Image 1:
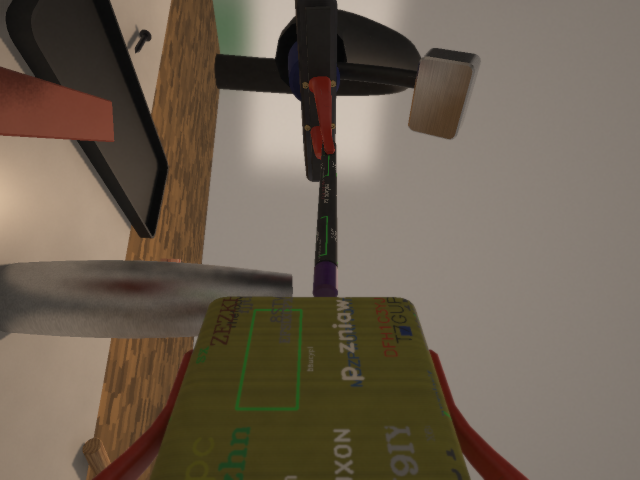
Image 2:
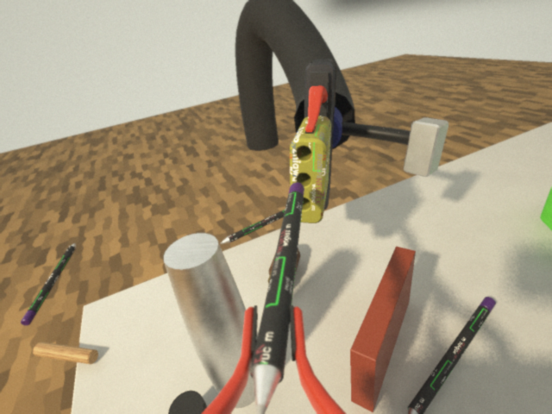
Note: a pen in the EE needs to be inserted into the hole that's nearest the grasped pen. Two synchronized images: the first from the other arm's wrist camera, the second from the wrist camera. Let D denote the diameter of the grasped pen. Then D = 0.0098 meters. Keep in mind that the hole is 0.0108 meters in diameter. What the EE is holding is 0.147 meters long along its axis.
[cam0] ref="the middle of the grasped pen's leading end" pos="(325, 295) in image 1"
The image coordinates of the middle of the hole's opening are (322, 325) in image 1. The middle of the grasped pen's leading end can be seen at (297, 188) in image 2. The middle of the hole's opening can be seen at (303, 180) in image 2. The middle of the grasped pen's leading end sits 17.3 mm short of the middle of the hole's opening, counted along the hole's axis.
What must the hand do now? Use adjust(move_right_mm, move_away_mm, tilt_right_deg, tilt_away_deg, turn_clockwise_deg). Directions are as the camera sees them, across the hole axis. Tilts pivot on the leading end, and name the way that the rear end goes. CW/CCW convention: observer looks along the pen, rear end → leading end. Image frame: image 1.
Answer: adjust(-1.3, -2.2, -3, 4, 0)
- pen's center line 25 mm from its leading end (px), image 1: (326, 252)
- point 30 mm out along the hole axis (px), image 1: (321, 269)
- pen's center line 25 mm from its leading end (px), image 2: (294, 205)
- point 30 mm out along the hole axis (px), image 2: (297, 199)
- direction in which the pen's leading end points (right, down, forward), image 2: [0.12, -0.45, 0.89]
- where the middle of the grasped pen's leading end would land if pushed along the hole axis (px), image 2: (300, 178)
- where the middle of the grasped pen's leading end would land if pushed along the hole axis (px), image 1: (326, 329)
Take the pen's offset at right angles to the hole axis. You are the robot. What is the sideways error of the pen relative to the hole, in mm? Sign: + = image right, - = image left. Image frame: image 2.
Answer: -2.5 mm
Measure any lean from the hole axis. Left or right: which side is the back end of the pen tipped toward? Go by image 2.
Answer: Right
